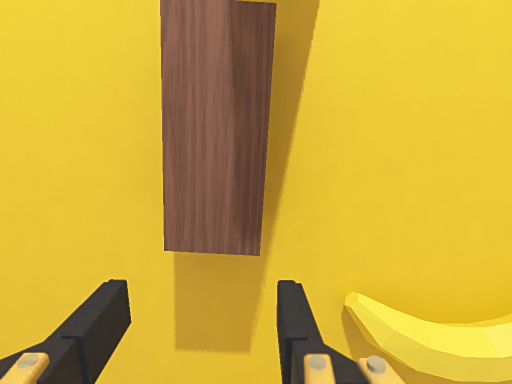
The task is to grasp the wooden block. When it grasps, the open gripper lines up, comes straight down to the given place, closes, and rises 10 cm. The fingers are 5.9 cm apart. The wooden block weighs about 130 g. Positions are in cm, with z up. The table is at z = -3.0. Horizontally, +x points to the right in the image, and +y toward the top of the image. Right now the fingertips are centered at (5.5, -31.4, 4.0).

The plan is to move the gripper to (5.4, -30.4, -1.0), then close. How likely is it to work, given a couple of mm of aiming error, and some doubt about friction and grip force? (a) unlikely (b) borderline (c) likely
c
